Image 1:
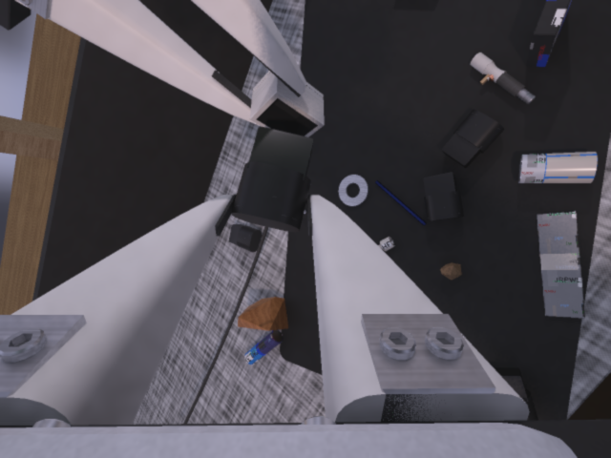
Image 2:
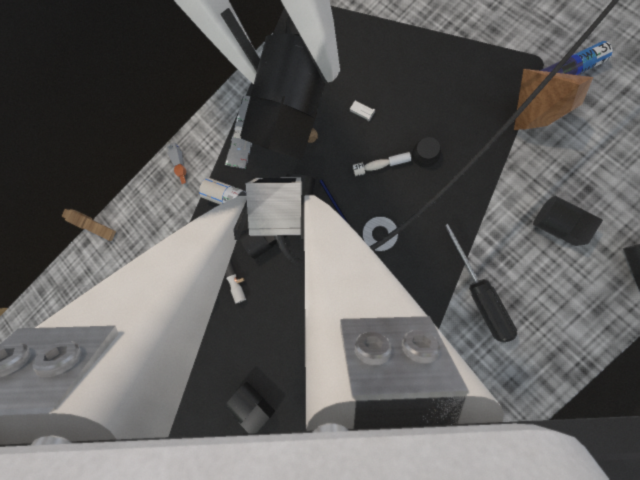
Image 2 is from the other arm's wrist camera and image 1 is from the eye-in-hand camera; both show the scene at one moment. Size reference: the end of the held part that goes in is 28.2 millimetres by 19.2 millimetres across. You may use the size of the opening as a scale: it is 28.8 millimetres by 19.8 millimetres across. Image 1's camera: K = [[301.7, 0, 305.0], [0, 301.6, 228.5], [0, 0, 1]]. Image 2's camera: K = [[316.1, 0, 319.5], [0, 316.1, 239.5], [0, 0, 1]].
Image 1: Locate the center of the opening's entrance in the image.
[287, 122]

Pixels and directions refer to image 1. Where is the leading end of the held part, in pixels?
[286, 140]

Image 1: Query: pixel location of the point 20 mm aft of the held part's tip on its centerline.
[277, 175]

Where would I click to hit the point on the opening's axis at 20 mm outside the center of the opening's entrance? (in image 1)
[286, 151]

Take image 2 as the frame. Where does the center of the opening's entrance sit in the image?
[276, 180]

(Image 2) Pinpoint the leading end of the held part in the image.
[270, 149]

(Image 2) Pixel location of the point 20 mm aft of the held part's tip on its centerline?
[282, 107]

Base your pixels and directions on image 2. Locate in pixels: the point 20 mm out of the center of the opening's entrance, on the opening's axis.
[274, 138]

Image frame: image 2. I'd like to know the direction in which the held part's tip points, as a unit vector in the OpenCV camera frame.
[-0.32, 0.92, 0.24]

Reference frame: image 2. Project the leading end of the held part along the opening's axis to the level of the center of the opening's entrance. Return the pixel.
[271, 180]

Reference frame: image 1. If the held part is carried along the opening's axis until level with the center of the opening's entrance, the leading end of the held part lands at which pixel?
[287, 118]

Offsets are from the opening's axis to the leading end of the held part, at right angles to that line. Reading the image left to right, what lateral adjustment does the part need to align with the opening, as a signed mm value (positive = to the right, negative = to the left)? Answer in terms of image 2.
+2.4 mm

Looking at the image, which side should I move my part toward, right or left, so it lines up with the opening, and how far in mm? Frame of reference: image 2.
Right, 2.4 mm

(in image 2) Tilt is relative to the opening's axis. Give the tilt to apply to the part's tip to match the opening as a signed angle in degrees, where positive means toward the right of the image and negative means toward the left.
+19°

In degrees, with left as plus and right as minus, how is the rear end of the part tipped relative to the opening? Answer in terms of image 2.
-19°

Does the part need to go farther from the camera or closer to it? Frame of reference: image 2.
Farther from the camera, by 1.4 mm.

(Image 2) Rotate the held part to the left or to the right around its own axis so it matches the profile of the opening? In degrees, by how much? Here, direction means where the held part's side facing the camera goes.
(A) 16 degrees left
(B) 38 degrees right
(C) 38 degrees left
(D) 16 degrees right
C

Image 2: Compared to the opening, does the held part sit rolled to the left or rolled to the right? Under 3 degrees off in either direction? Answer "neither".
Right

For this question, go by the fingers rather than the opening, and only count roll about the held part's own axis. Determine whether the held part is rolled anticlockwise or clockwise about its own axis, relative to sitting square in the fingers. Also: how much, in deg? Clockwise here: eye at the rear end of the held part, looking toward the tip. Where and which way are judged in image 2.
1 degree clockwise
